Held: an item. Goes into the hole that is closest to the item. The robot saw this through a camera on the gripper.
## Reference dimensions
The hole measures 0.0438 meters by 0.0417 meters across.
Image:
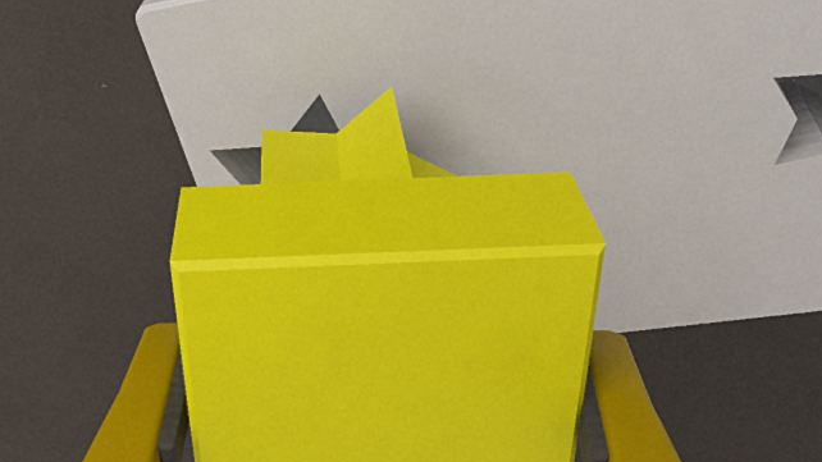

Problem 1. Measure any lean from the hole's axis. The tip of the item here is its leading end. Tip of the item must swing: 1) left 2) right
2
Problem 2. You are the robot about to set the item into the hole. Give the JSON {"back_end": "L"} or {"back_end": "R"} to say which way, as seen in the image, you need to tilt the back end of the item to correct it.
{"back_end": "L"}
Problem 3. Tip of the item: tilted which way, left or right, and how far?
8° to the left
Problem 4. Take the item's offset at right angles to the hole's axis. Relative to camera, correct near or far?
Far
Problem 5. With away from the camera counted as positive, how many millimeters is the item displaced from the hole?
-10.5 mm
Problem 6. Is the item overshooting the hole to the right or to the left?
right
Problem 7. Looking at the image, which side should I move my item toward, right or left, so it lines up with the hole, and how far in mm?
Left, 8.3 mm
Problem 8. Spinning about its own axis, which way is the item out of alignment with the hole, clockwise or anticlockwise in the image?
It's out clockwise.
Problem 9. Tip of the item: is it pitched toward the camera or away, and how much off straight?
Away, 5°
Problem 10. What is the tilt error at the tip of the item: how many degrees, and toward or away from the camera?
5° away from the camera
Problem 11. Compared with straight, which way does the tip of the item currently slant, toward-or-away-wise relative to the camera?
Away from the camera
